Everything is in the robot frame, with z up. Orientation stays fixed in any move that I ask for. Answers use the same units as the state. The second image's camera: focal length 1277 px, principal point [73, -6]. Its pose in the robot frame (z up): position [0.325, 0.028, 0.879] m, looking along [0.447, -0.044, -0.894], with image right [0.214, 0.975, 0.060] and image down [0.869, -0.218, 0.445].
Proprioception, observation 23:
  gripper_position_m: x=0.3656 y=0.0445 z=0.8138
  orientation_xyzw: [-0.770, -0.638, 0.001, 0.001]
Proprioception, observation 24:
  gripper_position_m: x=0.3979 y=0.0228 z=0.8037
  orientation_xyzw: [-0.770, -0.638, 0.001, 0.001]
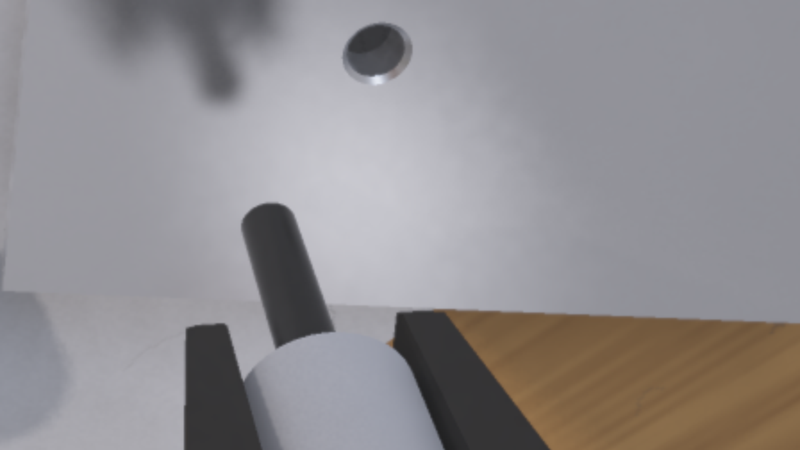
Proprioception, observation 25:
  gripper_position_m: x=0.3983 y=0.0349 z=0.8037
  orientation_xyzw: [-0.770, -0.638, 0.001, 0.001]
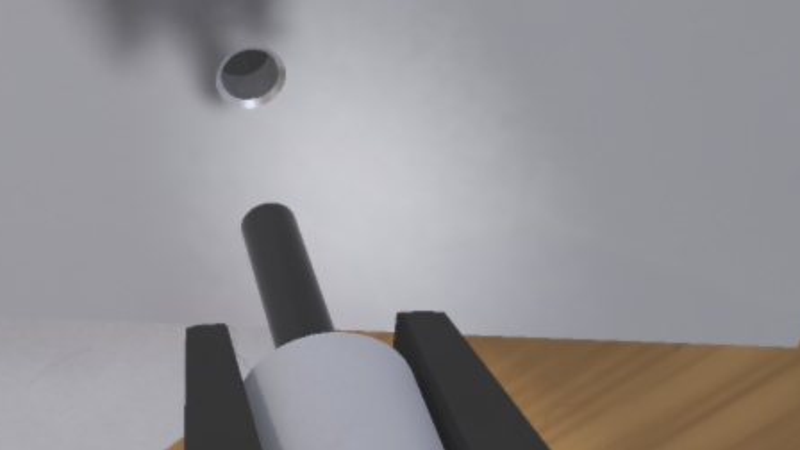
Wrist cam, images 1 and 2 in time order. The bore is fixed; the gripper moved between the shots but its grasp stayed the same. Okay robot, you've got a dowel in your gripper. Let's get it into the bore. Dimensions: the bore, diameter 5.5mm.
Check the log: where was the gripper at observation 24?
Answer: x=0.3979 y=0.0228 z=0.8037

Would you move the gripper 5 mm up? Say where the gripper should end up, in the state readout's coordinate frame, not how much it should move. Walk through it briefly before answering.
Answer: Now at x=0.3983 y=0.0349 z=0.8037
Move by x=0.0000 y=0.0000 z=0.0050
x: 0.3983 + 0.0000 = 0.3983
y: 0.0349 + 0.0000 = 0.0349
z: 0.8037 + 0.0050 = 0.8087
Final answer: x=0.3983 y=0.0349 z=0.8087
